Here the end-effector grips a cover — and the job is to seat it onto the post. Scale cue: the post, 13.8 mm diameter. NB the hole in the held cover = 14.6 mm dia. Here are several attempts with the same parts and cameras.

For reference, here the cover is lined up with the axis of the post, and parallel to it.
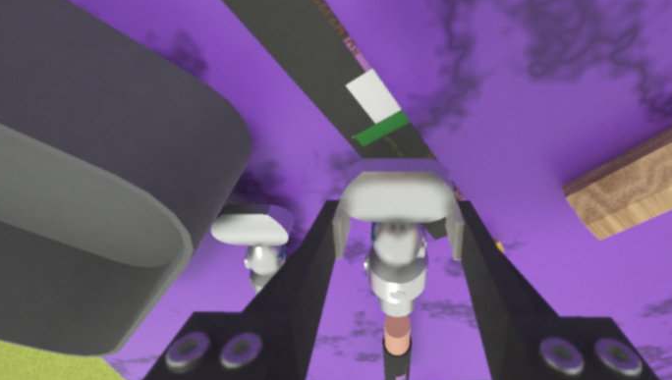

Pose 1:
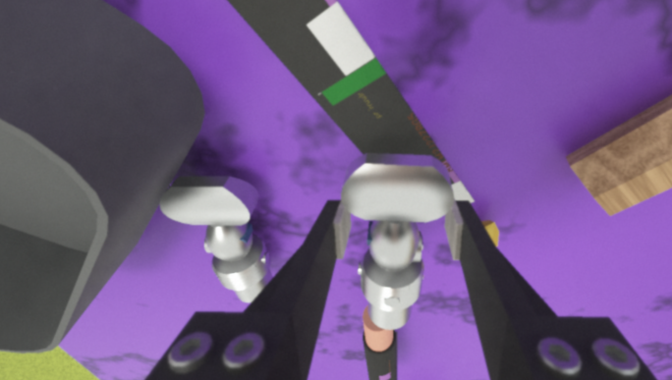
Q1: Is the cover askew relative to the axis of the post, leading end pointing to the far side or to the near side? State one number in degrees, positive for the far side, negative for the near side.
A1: -6

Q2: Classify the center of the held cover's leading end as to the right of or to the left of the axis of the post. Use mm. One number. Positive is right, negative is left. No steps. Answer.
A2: 5.7

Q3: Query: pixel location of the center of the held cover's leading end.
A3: (389, 308)

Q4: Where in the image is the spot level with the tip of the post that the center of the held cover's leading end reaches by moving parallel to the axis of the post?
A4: (389, 314)

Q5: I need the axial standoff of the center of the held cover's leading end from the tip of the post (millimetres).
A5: 6.1
